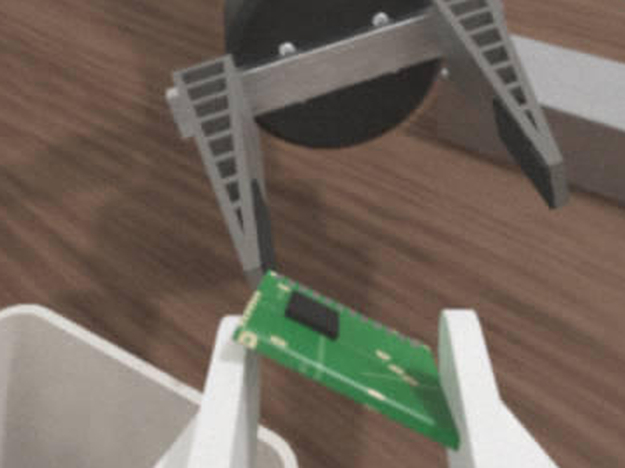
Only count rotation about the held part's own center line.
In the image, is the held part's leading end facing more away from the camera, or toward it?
away
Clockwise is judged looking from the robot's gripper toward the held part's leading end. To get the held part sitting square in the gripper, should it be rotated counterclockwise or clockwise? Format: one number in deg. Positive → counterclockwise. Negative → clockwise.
+26
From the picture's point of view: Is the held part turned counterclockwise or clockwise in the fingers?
clockwise
